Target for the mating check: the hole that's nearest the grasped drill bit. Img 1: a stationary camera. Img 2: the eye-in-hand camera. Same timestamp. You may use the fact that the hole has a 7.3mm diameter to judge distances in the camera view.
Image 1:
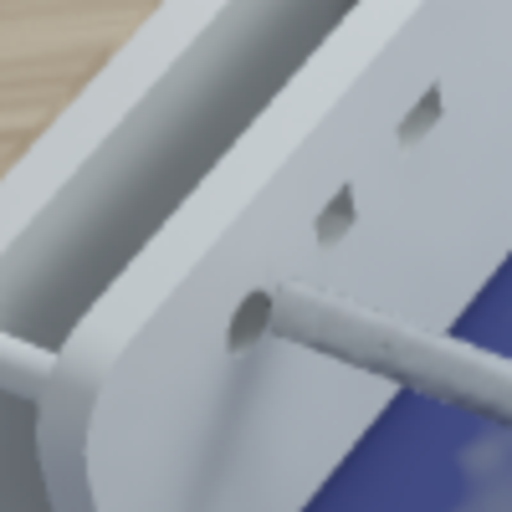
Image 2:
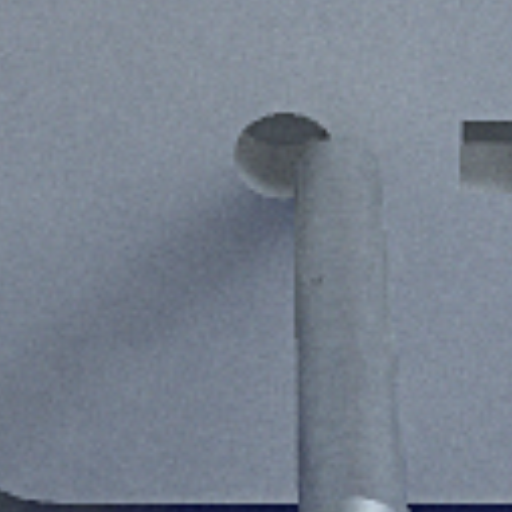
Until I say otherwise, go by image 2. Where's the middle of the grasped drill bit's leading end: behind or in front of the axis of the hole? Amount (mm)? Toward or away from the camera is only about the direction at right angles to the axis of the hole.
0.2 mm behind

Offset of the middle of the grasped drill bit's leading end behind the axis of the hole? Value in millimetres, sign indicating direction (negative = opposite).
0.2

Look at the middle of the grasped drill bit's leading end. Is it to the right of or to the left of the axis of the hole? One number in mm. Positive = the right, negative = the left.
3.7

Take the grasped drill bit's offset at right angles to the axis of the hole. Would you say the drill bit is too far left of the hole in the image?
No
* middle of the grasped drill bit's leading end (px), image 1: x=280, y=303
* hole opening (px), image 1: x=248, y=323
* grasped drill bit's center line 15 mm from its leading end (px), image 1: x=406, y=353
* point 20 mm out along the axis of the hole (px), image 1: x=416, y=390
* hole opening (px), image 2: x=284, y=156
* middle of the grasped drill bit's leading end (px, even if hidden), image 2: x=337, y=169
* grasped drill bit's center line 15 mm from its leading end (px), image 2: x=344, y=324
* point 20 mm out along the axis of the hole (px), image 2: x=286, y=366
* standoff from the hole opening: 1.4 mm
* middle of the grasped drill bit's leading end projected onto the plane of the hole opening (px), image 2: x=336, y=157
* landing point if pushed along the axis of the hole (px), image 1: x=269, y=299

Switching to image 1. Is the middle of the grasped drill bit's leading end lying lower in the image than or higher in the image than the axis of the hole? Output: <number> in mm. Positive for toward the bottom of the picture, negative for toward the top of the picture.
-3.0
